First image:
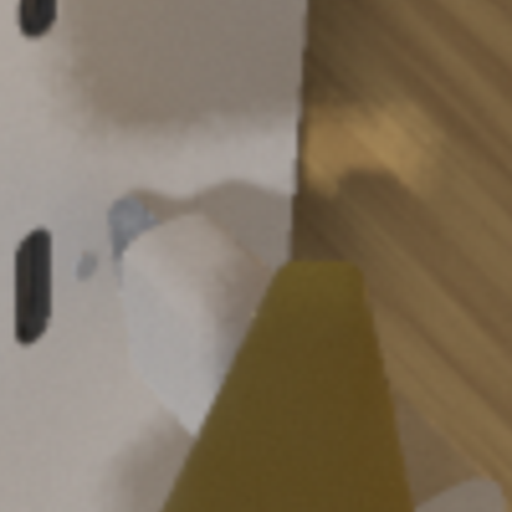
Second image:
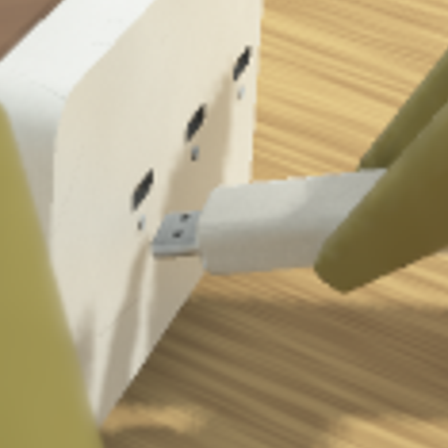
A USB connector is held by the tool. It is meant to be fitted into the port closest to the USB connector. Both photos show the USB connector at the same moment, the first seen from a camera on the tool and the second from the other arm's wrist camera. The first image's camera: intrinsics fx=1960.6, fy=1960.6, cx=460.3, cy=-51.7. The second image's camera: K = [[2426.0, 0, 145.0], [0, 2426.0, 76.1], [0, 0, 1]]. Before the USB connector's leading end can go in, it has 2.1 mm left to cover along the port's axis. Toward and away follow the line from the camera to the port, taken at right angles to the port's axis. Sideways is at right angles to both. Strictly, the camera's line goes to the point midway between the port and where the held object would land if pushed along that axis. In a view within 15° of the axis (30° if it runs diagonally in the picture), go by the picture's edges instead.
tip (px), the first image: (127, 245)
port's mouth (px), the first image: (33, 287)
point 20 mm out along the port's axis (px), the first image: (243, 407)
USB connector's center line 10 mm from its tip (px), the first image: (194, 314)
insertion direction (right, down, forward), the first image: [-0.78, -0.28, 0.55]
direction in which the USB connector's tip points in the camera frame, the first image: [-0.57, -0.35, 0.74]
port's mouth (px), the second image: (142, 190)
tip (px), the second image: (159, 236)
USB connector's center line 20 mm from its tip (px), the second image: (310, 221)
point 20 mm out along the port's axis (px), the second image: (298, 217)
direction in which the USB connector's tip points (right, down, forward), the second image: [-0.92, 0.12, 0.37]
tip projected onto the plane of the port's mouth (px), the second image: (143, 233)
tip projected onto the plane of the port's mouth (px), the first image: (107, 234)
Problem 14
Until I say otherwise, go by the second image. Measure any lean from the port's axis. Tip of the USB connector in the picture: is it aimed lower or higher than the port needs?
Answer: lower
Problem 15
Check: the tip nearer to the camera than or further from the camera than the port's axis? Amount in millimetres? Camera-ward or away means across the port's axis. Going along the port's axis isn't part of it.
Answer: further, 4.4 mm
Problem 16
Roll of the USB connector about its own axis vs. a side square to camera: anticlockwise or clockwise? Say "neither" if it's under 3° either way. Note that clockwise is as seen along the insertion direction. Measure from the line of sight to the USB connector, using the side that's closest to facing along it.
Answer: anticlockwise
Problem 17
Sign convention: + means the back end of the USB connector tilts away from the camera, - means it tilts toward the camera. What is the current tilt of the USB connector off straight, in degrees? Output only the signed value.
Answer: -8
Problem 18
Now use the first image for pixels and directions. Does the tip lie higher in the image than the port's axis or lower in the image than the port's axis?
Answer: higher
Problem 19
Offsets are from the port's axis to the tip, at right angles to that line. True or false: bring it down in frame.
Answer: True
